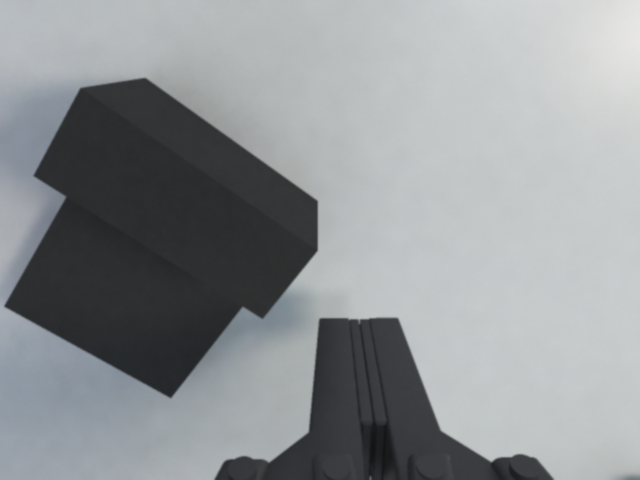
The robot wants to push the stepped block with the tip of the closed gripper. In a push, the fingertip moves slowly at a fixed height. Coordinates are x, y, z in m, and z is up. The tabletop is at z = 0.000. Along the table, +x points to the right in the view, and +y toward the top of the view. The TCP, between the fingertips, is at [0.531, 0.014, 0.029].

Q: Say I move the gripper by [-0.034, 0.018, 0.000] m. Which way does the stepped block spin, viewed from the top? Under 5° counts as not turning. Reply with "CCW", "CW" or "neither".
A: neither

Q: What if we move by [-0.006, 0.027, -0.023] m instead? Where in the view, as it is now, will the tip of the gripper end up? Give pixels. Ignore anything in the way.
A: [335, 219]

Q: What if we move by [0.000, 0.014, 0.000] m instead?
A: [359, 296]

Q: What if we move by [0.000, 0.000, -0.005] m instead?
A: [356, 332]
